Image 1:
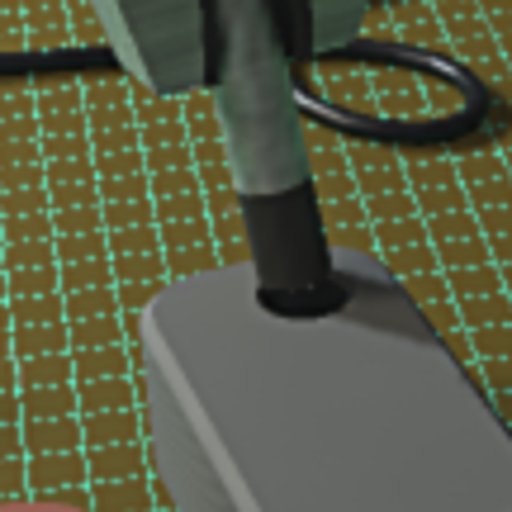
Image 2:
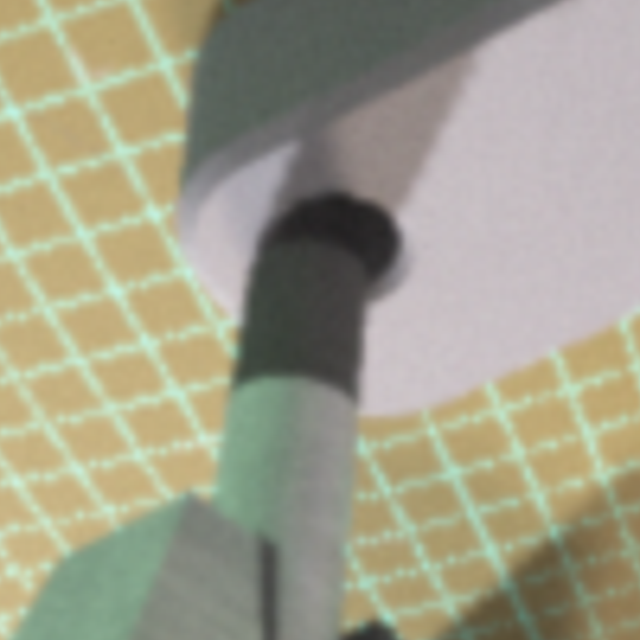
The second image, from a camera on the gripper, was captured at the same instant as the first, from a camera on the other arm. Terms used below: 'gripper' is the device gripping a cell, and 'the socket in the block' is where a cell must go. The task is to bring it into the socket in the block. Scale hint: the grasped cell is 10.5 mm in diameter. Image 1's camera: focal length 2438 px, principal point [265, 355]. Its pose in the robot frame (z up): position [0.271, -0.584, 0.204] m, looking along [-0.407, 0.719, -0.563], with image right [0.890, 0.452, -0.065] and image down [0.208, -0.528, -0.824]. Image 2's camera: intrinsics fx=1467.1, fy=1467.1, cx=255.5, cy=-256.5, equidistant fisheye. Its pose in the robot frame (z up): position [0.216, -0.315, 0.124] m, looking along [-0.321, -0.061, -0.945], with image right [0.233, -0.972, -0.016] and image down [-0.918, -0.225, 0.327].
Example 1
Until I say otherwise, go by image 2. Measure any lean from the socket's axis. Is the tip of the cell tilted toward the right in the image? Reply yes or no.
yes

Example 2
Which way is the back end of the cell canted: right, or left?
It's canted left.

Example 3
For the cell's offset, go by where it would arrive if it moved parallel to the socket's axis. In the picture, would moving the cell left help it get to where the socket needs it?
No

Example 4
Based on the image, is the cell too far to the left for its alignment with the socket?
Yes

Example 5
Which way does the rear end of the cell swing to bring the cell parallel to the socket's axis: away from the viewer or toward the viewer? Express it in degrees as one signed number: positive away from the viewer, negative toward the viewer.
-10

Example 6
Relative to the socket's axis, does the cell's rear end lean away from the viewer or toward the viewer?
Away

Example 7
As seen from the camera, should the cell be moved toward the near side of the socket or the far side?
near

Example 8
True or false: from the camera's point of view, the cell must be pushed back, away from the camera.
False
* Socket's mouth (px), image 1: [305, 292]
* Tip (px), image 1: [296, 274]
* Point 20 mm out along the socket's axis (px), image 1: [297, 164]
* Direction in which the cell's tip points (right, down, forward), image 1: [0.22, 0.87, 0.44]
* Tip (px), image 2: [308, 277]
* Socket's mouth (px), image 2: [336, 252]
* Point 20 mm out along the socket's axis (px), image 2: [344, 416]
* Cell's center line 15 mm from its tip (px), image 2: [291, 419]
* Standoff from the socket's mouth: 0.1 cm
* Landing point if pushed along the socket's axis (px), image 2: [307, 269]
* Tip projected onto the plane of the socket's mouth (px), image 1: [296, 281]

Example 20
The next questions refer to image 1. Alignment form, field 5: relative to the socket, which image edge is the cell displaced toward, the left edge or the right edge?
Left edge

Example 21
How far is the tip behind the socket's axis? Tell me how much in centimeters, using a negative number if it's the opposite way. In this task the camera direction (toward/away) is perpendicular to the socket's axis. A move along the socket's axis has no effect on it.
0.3

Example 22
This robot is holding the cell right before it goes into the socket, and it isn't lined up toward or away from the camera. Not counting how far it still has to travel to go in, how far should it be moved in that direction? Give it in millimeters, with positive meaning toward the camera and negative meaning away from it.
+3 mm
